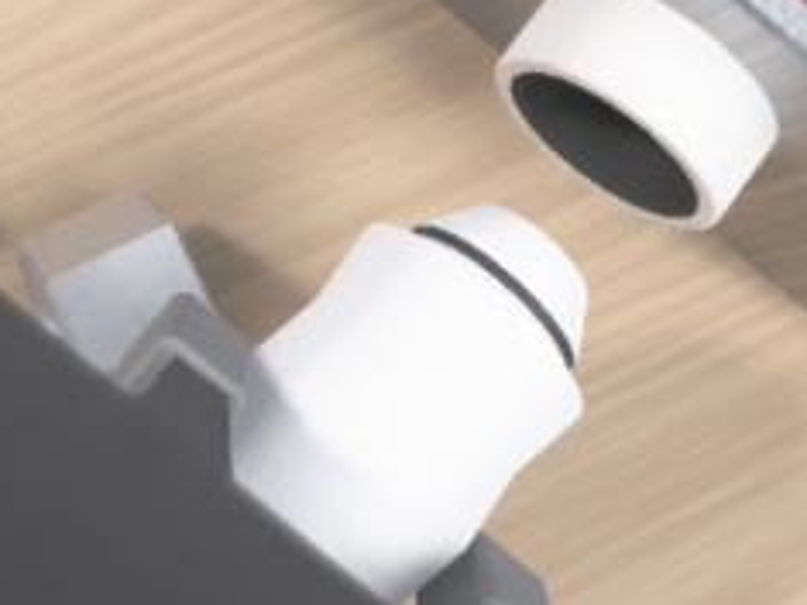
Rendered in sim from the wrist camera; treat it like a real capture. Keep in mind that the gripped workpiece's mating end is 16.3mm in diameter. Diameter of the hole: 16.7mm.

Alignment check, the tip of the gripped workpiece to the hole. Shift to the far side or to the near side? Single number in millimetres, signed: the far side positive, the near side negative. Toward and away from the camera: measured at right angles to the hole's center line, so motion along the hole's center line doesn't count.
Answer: 3.7
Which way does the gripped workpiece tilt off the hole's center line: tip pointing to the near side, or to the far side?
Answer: Far side
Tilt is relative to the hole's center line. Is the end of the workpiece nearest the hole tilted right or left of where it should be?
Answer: right
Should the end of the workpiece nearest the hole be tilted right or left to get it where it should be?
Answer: left
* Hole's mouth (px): (603, 146)
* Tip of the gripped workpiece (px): (532, 253)
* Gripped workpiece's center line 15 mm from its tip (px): (408, 393)
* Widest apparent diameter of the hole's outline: 206 px
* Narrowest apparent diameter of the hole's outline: 68 px
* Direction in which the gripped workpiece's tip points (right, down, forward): [0.66, -0.71, 0.25]
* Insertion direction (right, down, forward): [0.61, -0.77, 0.22]
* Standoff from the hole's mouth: 11.9 mm
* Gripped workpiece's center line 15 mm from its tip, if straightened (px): (419, 404)
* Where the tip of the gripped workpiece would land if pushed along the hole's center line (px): (618, 138)
